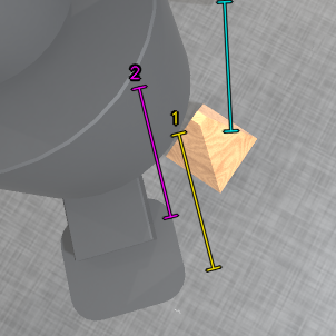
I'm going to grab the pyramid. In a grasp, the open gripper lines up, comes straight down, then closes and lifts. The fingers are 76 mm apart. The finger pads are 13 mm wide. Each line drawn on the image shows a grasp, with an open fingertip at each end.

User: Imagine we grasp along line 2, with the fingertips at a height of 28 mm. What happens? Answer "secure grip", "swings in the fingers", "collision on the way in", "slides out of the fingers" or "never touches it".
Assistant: never touches it
